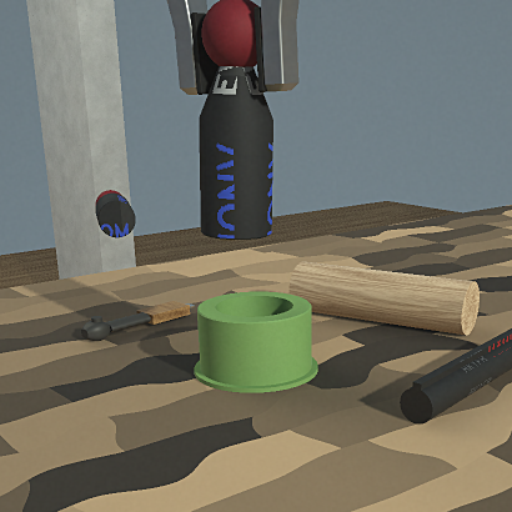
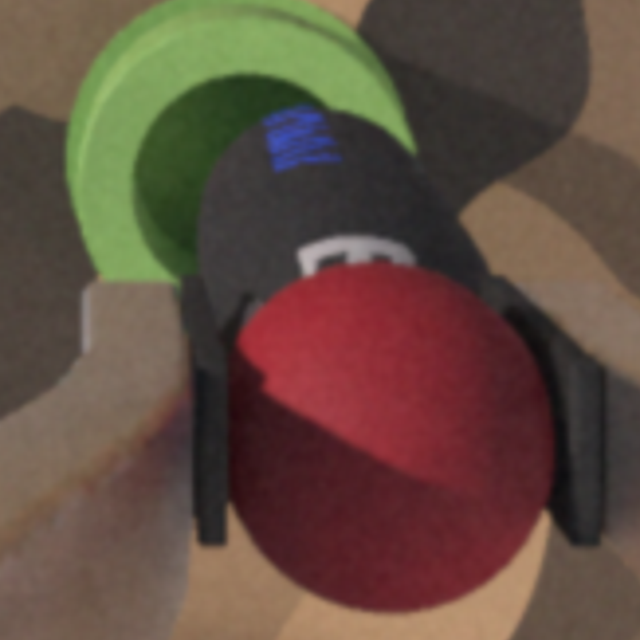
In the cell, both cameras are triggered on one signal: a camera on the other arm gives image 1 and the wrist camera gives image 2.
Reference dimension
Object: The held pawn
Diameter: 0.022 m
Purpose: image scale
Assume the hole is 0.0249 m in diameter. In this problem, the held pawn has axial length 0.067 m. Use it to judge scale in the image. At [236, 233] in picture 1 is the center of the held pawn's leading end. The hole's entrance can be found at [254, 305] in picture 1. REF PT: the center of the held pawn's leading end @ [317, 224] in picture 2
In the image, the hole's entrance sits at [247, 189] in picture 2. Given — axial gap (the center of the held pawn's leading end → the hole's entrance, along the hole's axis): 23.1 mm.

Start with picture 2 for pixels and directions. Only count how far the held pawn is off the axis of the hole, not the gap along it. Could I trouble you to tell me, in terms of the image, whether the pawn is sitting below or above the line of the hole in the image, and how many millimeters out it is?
Above, 1 mm
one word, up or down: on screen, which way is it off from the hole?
up
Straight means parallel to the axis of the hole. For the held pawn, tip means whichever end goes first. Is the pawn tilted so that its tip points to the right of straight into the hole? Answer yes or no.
yes
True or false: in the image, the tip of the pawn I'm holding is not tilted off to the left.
True
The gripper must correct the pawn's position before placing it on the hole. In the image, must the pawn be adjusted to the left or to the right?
To the left
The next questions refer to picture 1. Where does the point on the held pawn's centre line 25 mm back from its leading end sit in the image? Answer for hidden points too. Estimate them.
[236, 150]
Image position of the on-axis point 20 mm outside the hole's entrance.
[252, 243]
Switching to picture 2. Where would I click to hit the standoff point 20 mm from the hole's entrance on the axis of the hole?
[260, 228]
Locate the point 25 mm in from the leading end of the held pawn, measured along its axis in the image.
[338, 293]
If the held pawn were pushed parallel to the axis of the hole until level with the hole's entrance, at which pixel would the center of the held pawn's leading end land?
[295, 179]
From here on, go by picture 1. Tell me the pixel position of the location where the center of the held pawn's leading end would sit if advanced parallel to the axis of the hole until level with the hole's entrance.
[239, 304]
